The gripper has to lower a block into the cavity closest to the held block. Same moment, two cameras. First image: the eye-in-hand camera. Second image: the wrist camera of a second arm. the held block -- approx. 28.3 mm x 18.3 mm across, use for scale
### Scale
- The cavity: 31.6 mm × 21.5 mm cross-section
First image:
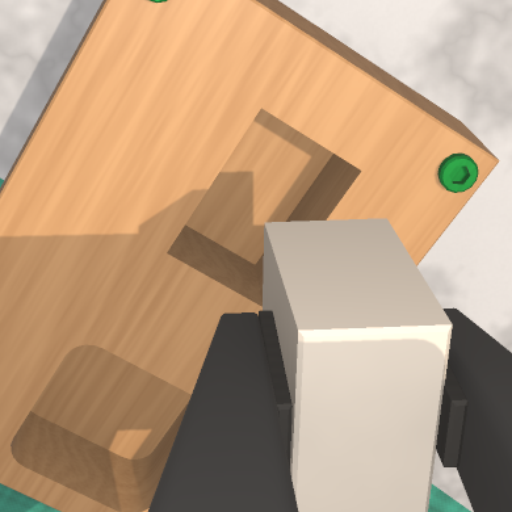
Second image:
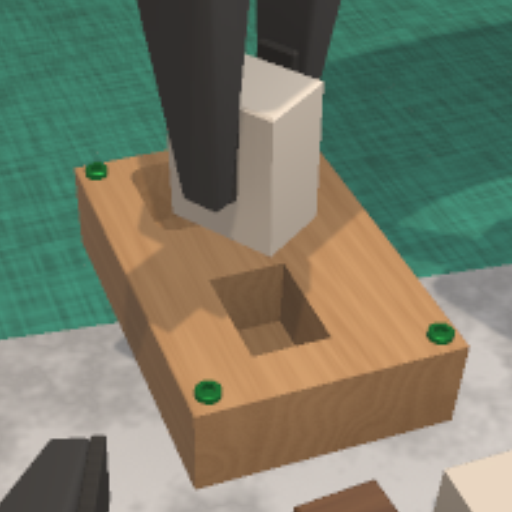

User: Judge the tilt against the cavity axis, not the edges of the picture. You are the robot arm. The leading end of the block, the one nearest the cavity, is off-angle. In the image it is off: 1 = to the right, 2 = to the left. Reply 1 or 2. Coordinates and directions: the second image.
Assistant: 1
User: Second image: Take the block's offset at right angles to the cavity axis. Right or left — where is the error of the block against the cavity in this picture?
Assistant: Left
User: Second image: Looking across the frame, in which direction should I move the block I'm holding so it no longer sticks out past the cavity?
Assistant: To the right.
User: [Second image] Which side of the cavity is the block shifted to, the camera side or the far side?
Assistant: The camera side, 3 mm.
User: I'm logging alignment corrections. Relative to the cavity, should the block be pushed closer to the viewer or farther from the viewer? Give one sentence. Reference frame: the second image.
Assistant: It should be pushed farther from the viewer.
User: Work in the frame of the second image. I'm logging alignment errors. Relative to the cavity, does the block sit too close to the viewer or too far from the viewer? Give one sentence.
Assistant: It sits too close to the viewer.
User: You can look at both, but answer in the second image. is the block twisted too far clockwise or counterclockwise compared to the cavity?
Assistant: counterclockwise
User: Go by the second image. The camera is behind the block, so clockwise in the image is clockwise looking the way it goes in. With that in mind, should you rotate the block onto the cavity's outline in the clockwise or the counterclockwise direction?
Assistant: Rotate it in the clockwise direction.
